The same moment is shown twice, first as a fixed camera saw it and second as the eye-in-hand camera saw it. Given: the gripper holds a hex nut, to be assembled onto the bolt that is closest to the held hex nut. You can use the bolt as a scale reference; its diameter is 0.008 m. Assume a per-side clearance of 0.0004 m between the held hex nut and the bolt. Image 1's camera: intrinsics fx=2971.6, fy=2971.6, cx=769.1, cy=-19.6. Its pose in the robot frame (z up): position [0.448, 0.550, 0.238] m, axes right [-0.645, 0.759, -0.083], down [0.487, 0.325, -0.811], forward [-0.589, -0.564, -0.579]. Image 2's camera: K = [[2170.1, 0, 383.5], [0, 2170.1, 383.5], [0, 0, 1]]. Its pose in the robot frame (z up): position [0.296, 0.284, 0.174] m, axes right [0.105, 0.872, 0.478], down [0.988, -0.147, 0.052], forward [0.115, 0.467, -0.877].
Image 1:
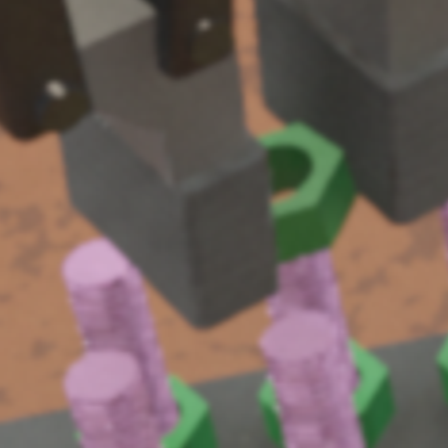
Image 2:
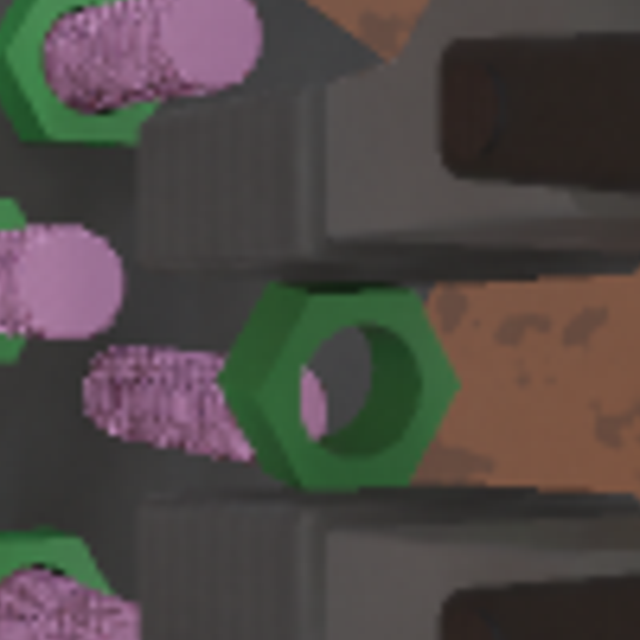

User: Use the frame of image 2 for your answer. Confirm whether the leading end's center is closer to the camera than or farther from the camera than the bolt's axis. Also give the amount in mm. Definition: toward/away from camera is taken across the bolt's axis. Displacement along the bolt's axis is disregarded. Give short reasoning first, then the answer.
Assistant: Image 2: leading end at [314, 374], bolt at [282, 414]
Image 1: leading end at [290, 220], bolt at [299, 335]
Let g be the gap along the axis, d the offset away from image 2's camera, and s the offset downward in image 2
s ≈ -3.1 mm
In image 2 it looks 1.7 mm out along the axis: 0.44 g + 0.9 d + 0.02 s = 1.7
In image 1 it looks 11.7 mm out along the axis: 0.76 g - 0.62 d - 0.21 s = 11.7
Solving: g = 11.5 mm, d = -3.7 mm
=> 3.7 mm closer
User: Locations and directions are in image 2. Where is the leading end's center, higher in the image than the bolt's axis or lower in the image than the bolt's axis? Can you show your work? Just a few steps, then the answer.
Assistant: Leading end at [314, 374], bolt at [282, 414]
Gap along the axis ≈ 11.6 mm
Pushed straight on, it lands at [241, 366]
Its miss has a component of 42.7 px up in the image
Scale that way ≈ 13.88 px/mm
Offset = 42.7 / 13.88 = 3.1 mm
=> higher
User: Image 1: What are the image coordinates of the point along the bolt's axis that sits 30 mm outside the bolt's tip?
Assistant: [245, 109]
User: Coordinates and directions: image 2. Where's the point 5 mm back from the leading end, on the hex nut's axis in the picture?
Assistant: [348, 386]
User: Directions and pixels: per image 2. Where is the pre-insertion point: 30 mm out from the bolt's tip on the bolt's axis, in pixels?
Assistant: [499, 446]
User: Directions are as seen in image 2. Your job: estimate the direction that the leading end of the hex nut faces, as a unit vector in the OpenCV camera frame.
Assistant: [-0.47, -0.17, 0.87]
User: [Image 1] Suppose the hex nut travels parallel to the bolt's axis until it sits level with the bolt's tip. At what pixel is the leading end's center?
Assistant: [309, 304]
